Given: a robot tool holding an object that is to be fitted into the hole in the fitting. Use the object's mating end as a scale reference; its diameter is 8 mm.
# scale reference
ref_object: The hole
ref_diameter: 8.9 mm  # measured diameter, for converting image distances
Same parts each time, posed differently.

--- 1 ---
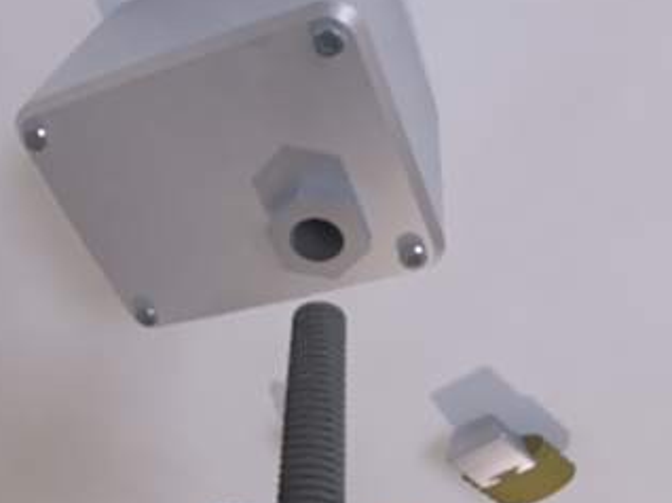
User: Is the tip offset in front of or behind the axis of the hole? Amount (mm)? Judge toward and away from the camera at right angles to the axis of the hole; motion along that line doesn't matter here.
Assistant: 0.8 mm behind

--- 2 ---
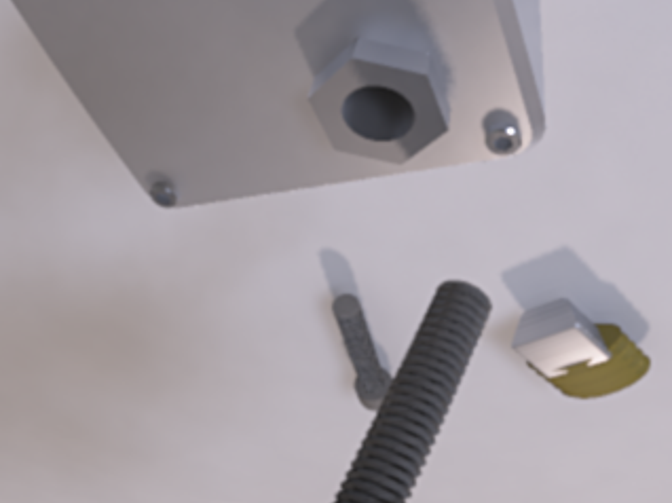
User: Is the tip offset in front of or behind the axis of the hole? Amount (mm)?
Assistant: 21.6 mm behind

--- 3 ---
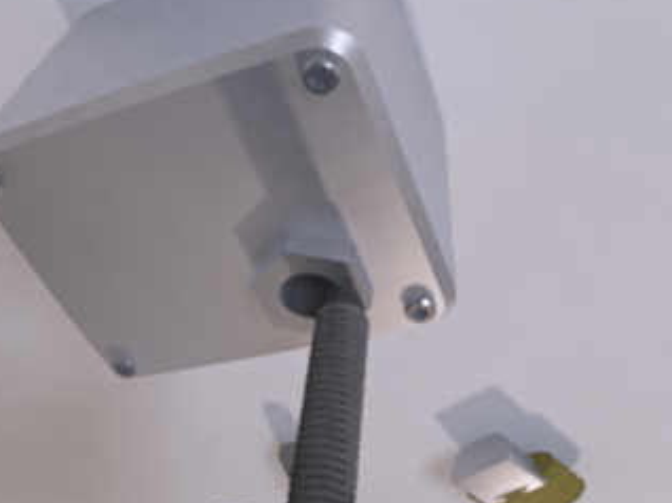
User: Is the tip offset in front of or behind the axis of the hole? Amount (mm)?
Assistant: 3.8 mm behind
